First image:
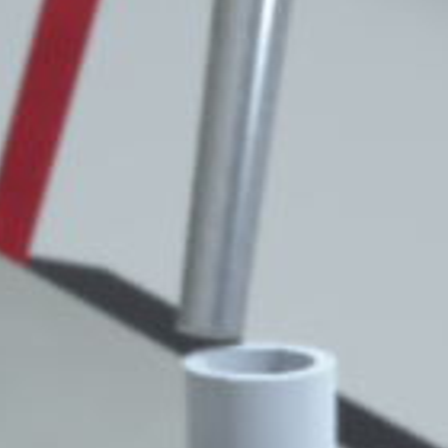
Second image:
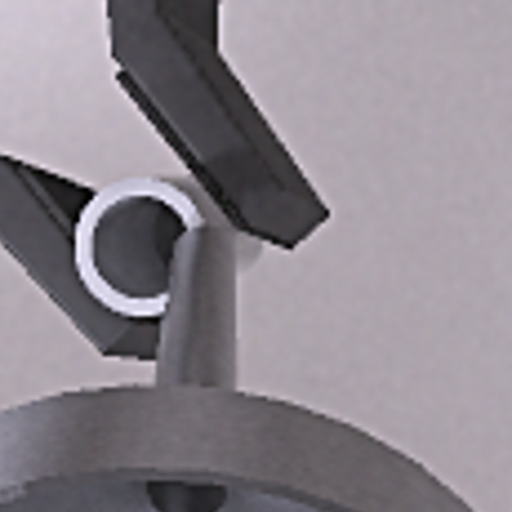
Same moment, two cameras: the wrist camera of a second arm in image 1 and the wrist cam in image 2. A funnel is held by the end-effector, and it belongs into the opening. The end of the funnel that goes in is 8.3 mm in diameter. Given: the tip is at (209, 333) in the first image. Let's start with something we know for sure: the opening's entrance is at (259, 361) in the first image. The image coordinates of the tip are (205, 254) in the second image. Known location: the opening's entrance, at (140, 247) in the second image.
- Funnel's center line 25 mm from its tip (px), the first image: (242, 79)
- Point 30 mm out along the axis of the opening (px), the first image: (256, 20)
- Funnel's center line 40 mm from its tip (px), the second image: (191, 439)
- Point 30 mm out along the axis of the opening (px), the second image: (73, 264)
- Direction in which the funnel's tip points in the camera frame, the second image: [0.02, -0.55, 0.83]
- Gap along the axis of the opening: 2 mm
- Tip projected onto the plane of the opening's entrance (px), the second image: (207, 254)
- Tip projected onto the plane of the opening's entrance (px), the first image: (209, 348)
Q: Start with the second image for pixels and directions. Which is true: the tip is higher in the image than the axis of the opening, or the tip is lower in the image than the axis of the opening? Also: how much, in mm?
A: Lower, 1 mm
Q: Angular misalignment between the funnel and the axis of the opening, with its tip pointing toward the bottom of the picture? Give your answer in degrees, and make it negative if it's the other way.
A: -20
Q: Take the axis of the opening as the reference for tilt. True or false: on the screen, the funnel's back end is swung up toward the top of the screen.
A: False
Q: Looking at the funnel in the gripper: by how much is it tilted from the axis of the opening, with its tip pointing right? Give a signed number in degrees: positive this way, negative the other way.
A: -7
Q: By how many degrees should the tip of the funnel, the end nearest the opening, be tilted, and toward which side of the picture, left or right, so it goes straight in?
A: 7° to the right
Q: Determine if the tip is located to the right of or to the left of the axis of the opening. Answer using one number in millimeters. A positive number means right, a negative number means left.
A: 7
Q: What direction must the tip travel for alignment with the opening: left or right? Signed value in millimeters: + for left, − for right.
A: 7
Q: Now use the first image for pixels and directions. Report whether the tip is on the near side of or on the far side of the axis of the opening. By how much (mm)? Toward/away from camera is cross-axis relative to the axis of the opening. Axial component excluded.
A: Far side, 6 mm
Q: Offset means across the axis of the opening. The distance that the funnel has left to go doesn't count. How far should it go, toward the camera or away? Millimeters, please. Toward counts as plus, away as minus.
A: +6 mm
